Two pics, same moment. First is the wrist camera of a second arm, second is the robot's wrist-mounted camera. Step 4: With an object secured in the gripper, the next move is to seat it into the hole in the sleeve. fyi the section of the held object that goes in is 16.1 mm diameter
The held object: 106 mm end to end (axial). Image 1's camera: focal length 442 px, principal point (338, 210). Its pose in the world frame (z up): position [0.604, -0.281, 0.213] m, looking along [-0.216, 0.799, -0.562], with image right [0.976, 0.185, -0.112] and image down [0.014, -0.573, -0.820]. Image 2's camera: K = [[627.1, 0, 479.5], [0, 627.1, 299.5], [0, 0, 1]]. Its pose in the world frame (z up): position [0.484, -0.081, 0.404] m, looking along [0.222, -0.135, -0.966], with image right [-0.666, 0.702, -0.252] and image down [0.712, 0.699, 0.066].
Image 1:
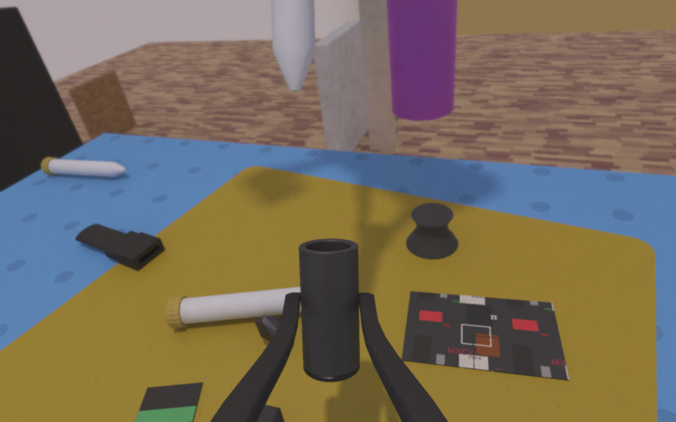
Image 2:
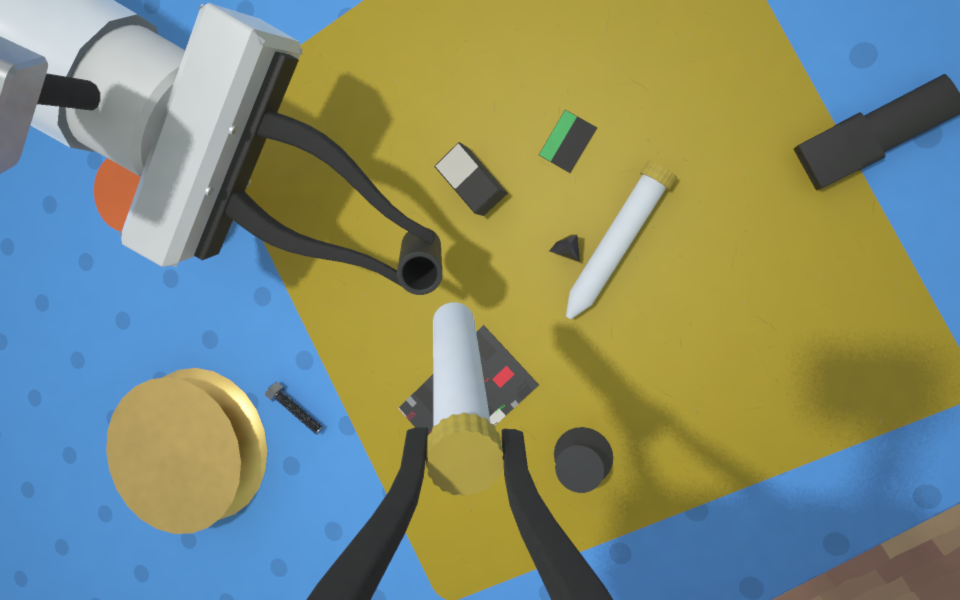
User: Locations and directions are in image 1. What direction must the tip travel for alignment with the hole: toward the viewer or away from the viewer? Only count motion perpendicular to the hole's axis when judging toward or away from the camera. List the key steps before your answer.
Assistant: Image 1: tip at (295, 90), hole at (328, 245)
Image 2: tip at (452, 307), hole at (419, 274)
Let g be the gap along the axis, d the offset away from image 1's camera, and s the offset to the right in image 1
s ≈ -10.8 mm
In image 1 it looks 59.6 mm out along the axis: 0.97 g + 0.24 d + 0.01 s = 59.6
In image 2 it looks 14.1 mm across the axis (right is positive): 0.93 d - 0.36 s = 14.1
Solving: g = 58.8 mm, d = 11.0 mm
Final answer: toward
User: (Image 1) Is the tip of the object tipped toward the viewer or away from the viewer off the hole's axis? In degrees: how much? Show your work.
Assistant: Tip at (295, 90)
30 mm back along its center line: (292, 8)
If it were straight, that would be at (292, 7)
The difference has a component of 0.1 px away from the viewer
At about 0.78 px/mm, that's 0.1 / 0.78 = 0.1 mm
Its tail end leans asin(0.1 / 30) = 0° that way
Final answer: 0°
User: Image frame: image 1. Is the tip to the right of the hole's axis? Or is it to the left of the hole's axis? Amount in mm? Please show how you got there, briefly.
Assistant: Tip at (295, 90), hole at (328, 245)
Gap along the axis ≈ 58.7 mm
Pushed straight in, it lands at (300, 239)
Its miss has a component of 27.4 px to the left
Scale that way ≈ 2.53 px/mm
Offset = 27.4 / 2.53 = 10.8 mm
Final answer: left, 10.8 mm
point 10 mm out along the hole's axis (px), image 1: (327, 219)
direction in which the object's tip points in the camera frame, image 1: [0.01, 0.99, 0.16]
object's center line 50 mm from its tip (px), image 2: (457, 363)
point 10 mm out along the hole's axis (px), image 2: (419, 280)
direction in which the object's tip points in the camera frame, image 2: [-0.07, -0.37, 0.93]
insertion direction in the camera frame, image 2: [-0.07, -0.36, 0.93]
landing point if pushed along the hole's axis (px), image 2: (448, 263)
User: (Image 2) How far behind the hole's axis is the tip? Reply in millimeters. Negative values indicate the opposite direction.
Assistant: -5.1
